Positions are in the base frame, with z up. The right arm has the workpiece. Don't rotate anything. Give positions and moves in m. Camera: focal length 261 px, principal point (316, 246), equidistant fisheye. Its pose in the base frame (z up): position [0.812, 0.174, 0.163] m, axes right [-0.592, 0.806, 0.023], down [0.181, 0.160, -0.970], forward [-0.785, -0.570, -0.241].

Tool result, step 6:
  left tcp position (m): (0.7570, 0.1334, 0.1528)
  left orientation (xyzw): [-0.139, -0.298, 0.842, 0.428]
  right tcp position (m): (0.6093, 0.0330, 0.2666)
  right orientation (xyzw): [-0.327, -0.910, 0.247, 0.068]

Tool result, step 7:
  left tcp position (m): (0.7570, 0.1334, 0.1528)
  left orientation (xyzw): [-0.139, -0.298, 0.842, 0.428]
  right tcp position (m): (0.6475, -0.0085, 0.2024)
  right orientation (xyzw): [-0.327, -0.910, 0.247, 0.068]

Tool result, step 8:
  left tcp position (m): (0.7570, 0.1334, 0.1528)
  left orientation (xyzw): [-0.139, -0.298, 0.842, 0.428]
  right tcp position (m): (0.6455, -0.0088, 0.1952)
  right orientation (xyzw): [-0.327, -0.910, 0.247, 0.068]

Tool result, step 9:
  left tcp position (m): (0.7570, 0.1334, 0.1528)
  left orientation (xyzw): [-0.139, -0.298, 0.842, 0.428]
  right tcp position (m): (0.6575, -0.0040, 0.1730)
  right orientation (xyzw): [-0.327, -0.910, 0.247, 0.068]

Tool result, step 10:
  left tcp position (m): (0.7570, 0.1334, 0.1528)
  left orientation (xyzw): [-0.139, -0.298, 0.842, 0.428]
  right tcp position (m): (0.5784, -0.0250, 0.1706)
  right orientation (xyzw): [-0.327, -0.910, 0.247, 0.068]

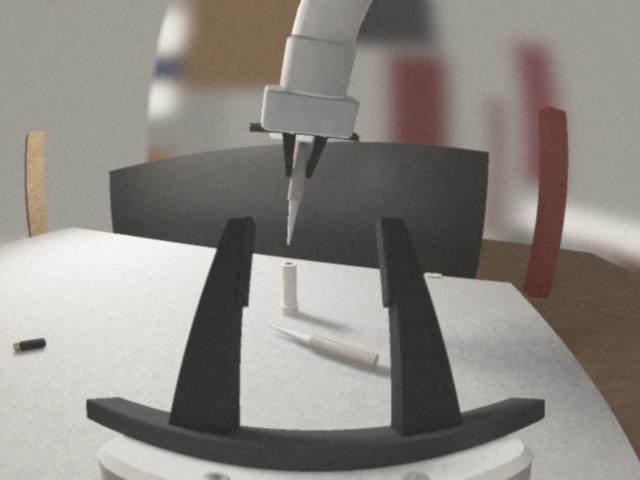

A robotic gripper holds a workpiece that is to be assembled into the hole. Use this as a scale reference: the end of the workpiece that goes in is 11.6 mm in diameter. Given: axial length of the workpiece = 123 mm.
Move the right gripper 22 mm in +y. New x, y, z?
(0.5784, -0.0030, 0.1706)
